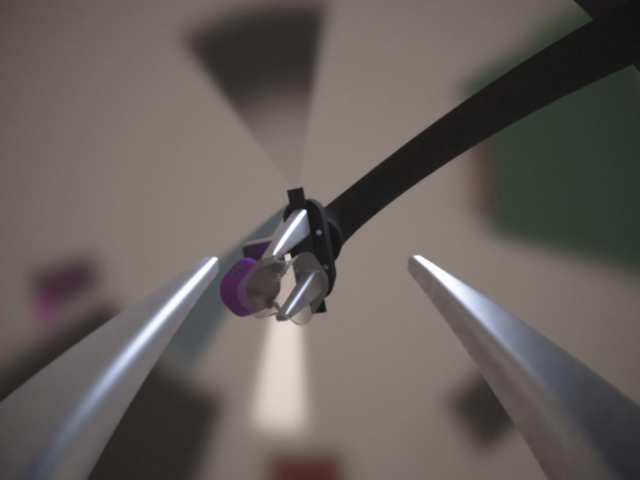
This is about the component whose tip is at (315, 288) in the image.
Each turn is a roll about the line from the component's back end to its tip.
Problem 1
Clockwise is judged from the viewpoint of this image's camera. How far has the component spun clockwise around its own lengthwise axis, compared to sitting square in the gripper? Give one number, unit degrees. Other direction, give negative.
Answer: -27
